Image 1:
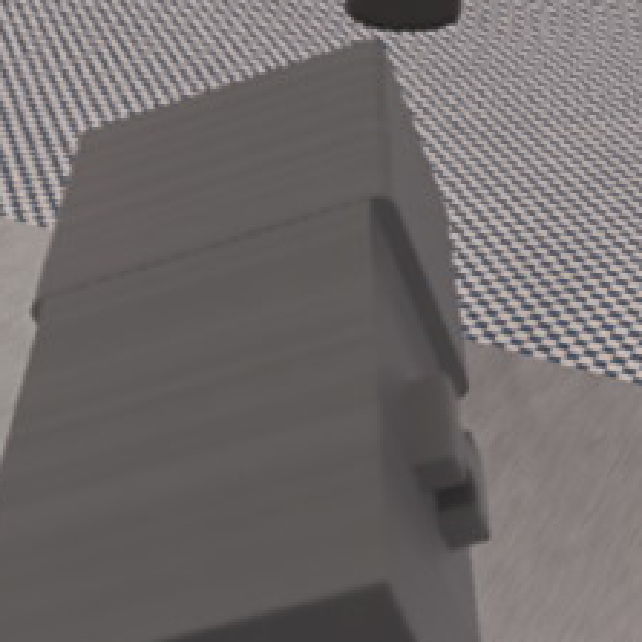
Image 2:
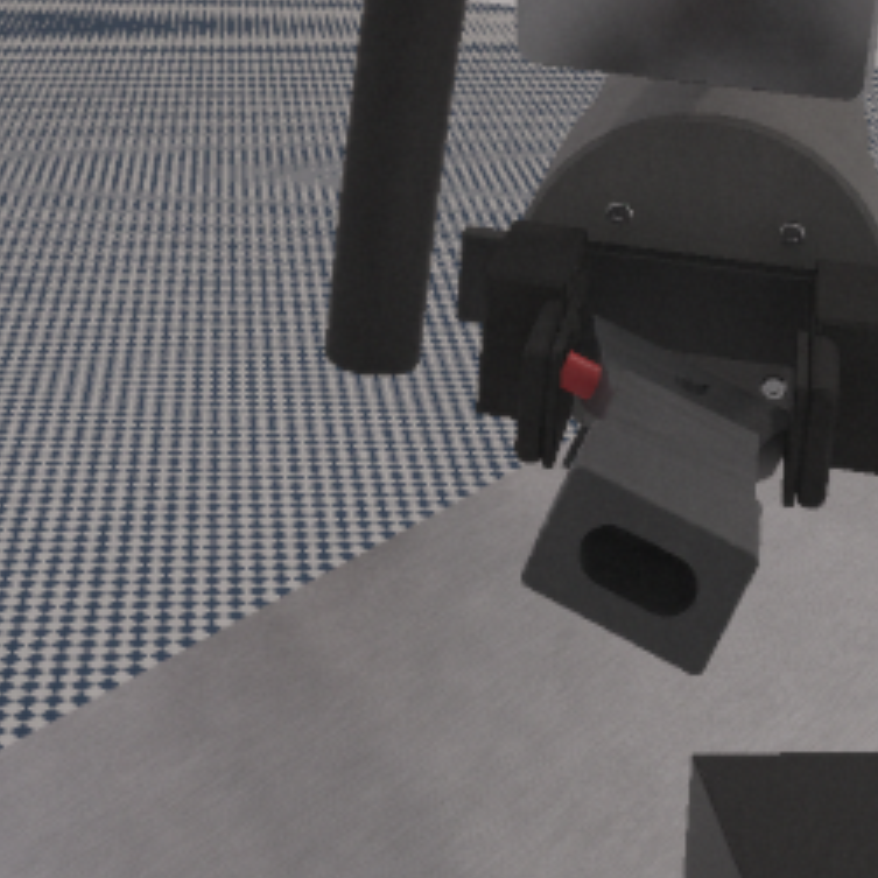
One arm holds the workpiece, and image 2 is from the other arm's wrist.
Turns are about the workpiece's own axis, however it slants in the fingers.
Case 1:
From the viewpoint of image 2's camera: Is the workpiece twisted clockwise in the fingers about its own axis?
Yes
